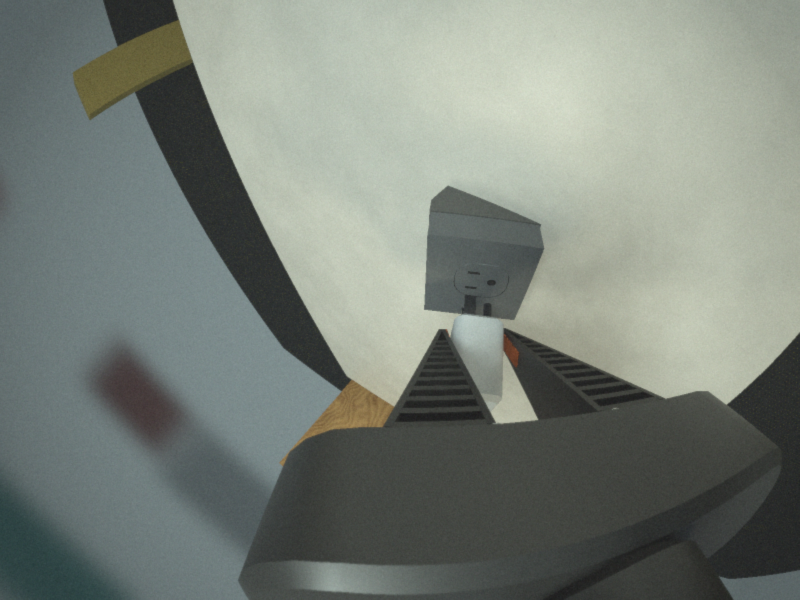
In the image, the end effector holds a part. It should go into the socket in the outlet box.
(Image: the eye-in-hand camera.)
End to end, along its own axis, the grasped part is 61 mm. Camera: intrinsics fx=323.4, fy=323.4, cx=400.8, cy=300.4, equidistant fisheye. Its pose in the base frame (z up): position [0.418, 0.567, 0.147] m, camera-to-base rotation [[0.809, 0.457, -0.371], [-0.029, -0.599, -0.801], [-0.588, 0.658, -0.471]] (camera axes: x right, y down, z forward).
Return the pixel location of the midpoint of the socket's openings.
[481, 281]

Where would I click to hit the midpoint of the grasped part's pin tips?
[477, 303]

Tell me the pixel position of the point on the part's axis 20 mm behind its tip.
[476, 333]

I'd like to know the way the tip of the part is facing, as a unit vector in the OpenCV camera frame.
[0.17, -0.81, 0.57]

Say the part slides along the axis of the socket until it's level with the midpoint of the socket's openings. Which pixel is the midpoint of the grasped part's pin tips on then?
[477, 291]

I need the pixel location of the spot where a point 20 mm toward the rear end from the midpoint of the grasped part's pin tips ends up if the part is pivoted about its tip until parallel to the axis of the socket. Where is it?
[476, 333]

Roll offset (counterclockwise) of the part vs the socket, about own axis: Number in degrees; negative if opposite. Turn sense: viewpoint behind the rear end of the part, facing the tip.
-2

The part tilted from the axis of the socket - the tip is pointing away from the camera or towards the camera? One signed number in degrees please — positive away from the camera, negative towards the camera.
-1

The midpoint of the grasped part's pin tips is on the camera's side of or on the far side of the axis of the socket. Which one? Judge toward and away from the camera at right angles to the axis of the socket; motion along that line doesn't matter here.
Far side

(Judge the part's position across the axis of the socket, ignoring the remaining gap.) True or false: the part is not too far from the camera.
False

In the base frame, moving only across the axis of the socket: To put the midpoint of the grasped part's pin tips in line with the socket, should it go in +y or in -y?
+y

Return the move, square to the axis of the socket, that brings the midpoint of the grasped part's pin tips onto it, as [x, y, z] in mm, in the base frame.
[0.5, 9.4, -0.2]

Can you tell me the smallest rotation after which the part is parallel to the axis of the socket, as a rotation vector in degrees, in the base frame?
[-1, 0, 1]

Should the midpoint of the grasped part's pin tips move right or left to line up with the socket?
Right
